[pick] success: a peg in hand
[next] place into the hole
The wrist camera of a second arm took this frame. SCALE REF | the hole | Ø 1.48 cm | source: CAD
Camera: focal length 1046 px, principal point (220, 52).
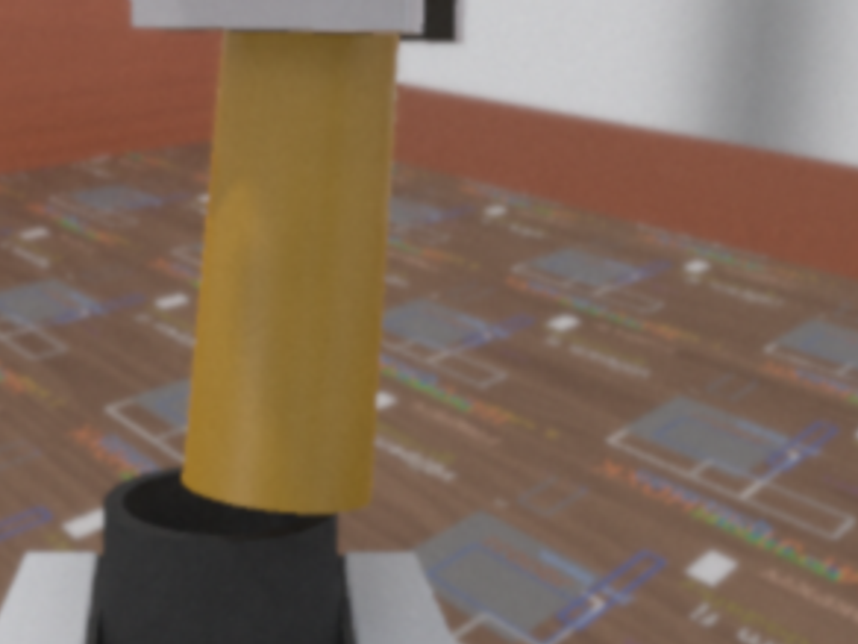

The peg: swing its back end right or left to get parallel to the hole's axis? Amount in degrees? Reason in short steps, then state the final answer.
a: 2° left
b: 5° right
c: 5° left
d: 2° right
Tip at (276, 487)
30 mm back along its center line: (308, 70)
If it were straight, that would be at (274, 64)
The difference has a component of 35.4 px right
At about 13.43 px/mm, that's 35.4 / 13.43 = 2.6 mm
Its back end leans asin(2.6 / 30) = 5° that way, so its tip points left
So: c
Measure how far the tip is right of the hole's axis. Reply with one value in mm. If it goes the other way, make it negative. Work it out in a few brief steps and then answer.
Tip at (276, 487), hole at (220, 498)
Gap along the axis ≈ 2.4 mm
Pushed straight in, it lands at (276, 522)
Its miss has a component of 56.1 px right
Scale that way ≈ 13.74 px/mm
Offset = 56.1 / 13.74 = 4.1 mm
So: 4.1
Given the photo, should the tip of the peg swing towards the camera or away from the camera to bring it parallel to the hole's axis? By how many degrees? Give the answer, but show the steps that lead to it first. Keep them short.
If it were straight, the peg would be seen about 73° from end-on
It's seen about 78° from end-on
Its back end leans 78 - 73 = 5° away from the camera, so its tip points towards the camera
So: Away, 5°
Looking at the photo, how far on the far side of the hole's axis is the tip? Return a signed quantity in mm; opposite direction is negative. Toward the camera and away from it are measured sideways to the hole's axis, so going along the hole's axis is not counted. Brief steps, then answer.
Tip at (276, 487), hole at (220, 498)
Gap along the axis ≈ 2.4 mm
Pushed straight in, it lands at (276, 522)
Its miss has a component of 23.3 px towards the camera
Scale that way ≈ 4.71 px/mm
Offset = 23.3 / 4.71 = 4.9 mm
So: -4.9
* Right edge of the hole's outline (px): (318, 499)
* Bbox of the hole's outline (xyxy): [122, 469, 318, 534]
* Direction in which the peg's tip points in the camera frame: [-0.09, 0.98, -0.18]
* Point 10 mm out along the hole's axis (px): (220, 362)
